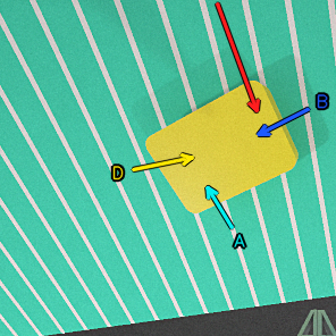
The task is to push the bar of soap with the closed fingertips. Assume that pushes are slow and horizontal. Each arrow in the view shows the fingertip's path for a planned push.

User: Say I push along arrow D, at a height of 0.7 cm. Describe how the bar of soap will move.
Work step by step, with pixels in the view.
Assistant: The push goes from [133, 169] to [191, 157].
In the view, it goes mostly right.
The center of mass is at [227, 151].
The push's line passes through the center of mass.
Pushing right, through the center of mass, slides it with almost no turn.
Answer: It slides along with almost no turn.
